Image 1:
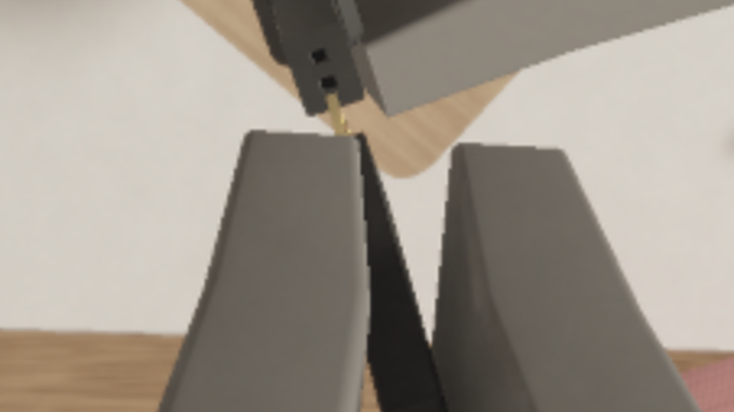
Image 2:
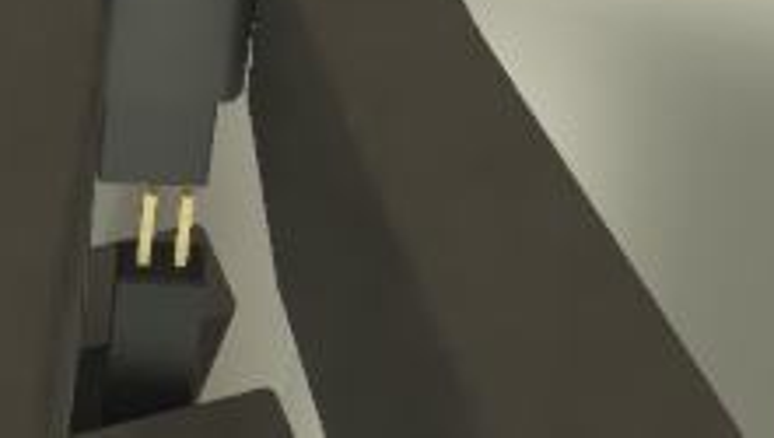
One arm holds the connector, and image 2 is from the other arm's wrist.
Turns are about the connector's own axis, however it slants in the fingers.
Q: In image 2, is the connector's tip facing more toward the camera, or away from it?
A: Toward
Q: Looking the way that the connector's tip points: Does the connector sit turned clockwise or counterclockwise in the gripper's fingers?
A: Counterclockwise
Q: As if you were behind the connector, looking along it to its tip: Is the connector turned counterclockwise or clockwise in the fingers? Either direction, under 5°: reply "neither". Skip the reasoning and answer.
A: Counterclockwise
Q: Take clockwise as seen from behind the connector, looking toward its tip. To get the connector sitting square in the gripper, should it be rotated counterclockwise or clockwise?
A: Clockwise
